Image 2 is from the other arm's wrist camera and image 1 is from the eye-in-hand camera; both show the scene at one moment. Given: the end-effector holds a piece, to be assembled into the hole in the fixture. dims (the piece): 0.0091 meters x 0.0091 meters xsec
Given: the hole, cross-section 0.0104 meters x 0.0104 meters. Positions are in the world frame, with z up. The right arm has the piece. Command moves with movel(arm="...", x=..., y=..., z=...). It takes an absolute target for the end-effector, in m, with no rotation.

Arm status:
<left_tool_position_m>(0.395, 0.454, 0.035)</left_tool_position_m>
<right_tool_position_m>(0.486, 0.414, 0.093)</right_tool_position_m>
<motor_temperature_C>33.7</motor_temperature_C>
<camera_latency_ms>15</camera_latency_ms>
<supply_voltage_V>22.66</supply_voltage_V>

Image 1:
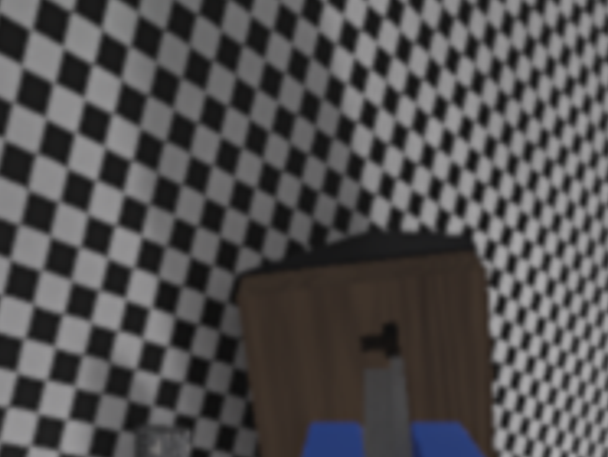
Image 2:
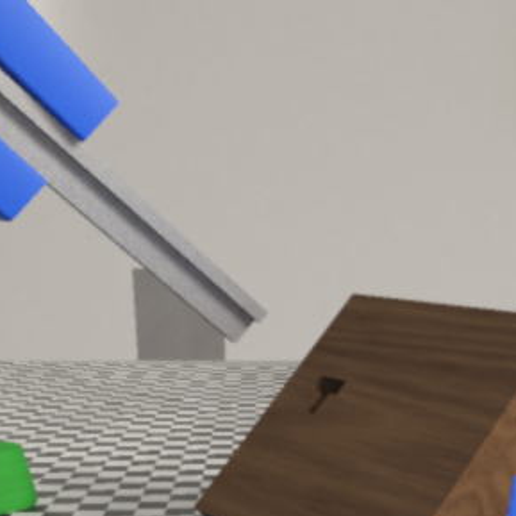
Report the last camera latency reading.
15 ms

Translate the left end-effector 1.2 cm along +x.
movel(arm="left", x=0.407, y=0.454, z=0.035)
